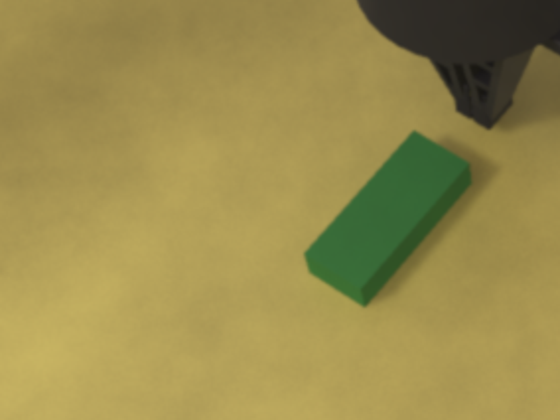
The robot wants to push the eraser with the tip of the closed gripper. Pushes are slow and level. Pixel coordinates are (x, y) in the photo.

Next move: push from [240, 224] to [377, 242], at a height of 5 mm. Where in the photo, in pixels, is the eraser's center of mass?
[389, 217]

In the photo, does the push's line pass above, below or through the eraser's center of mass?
Below it

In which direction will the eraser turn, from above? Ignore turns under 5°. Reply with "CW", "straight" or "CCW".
CCW
